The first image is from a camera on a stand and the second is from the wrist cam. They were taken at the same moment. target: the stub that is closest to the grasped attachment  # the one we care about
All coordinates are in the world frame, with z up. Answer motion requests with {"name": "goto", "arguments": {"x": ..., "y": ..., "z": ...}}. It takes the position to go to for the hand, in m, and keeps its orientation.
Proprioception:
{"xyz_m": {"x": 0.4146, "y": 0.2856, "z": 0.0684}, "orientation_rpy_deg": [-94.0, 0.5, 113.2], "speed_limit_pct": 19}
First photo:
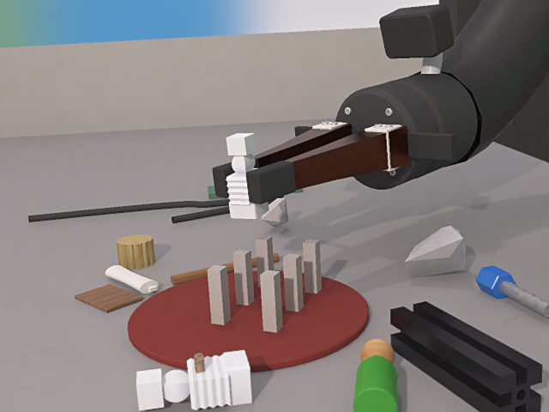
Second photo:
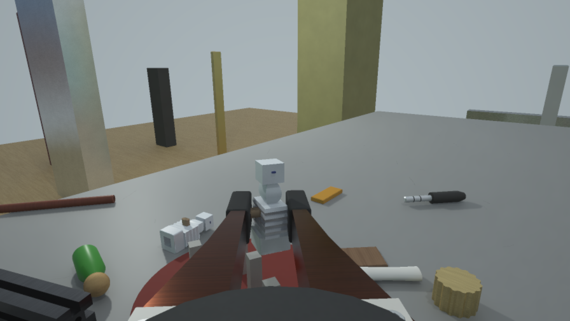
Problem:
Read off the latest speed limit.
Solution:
19%
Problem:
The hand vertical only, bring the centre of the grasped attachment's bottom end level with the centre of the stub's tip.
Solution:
{"name": "goto", "arguments": {"x": 0.4146, "y": 0.2856, "z": 0.0524}}
